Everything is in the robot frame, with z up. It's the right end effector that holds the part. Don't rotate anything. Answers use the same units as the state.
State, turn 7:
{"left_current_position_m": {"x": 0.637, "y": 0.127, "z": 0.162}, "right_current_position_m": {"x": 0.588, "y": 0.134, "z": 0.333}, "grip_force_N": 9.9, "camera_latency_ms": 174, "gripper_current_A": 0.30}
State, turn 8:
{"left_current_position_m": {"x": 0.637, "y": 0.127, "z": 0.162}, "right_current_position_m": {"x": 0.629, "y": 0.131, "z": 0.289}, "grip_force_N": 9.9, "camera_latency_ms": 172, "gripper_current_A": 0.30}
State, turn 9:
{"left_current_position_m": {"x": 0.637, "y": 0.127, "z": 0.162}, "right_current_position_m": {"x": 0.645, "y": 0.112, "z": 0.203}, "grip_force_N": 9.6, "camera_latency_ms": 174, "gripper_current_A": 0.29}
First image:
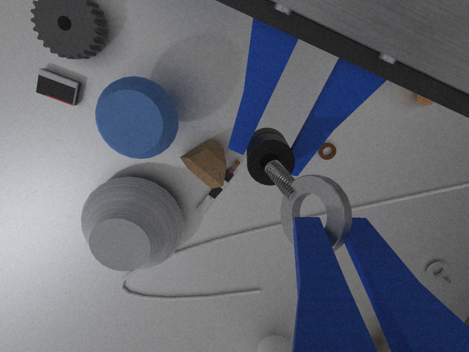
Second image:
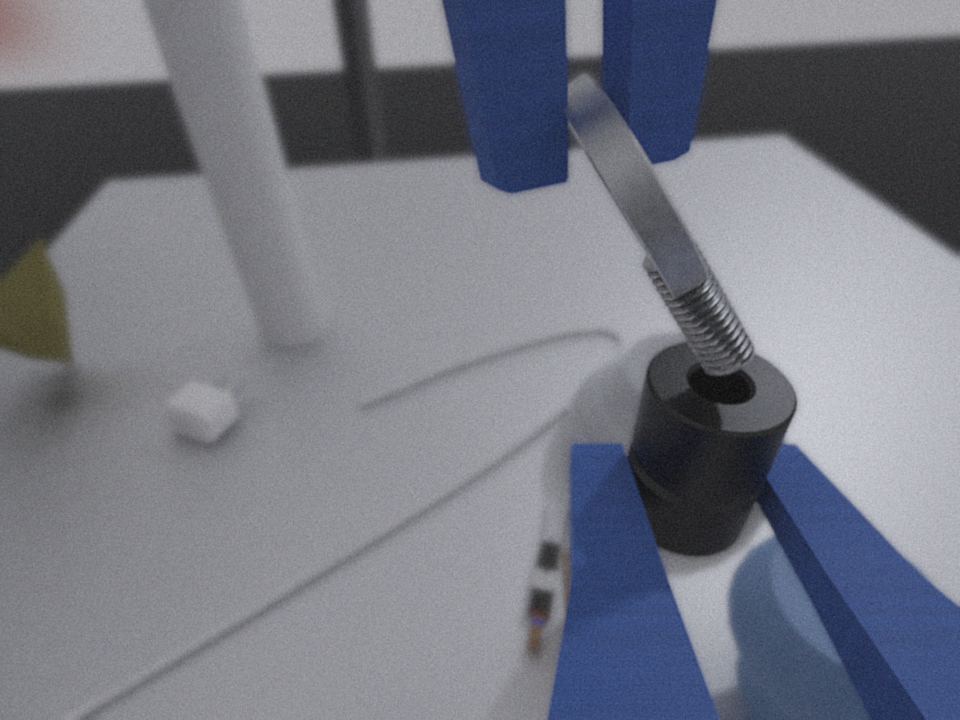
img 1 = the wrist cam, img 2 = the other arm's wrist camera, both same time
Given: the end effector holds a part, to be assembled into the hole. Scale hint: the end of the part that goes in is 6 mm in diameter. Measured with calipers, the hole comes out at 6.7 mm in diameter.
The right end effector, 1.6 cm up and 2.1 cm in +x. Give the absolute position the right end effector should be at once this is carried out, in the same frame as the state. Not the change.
{"x": 0.666, "y": 0.112, "z": 0.219}

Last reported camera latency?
174 ms
